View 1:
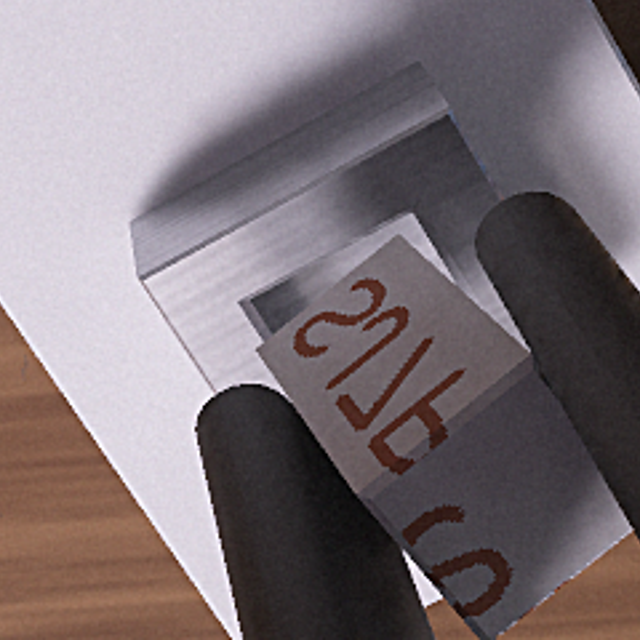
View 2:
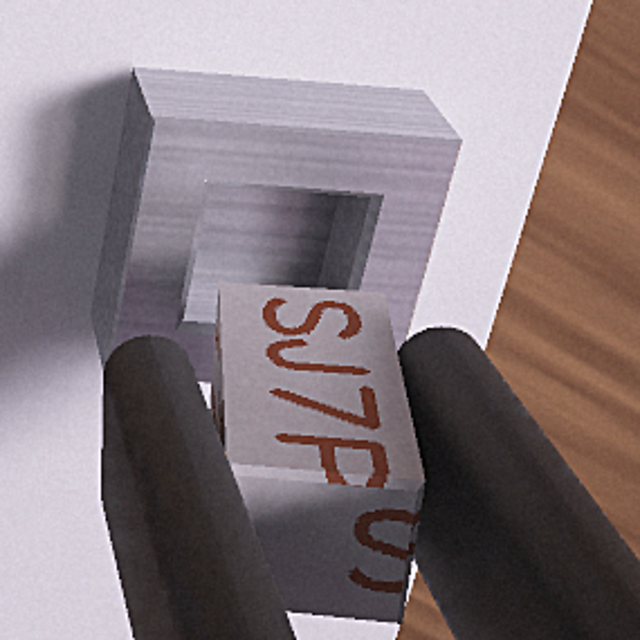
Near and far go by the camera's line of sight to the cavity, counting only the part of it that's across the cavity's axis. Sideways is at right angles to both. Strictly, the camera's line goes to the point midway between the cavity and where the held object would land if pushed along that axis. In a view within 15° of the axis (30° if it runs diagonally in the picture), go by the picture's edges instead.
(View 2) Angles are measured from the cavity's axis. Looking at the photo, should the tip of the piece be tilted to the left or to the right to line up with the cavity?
To the left.
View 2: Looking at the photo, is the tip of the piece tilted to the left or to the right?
To the right.
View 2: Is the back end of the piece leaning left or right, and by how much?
Left, 10°
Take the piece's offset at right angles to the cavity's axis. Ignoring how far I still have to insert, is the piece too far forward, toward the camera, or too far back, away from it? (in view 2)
It's too far back.
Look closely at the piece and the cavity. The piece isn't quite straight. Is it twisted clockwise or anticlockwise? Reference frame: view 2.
anticlockwise
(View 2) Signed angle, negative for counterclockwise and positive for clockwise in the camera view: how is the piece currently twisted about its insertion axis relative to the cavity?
-7°
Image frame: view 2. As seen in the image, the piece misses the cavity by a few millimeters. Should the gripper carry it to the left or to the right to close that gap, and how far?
To the right, 1.9 mm
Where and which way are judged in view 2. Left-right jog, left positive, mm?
-1.9 mm
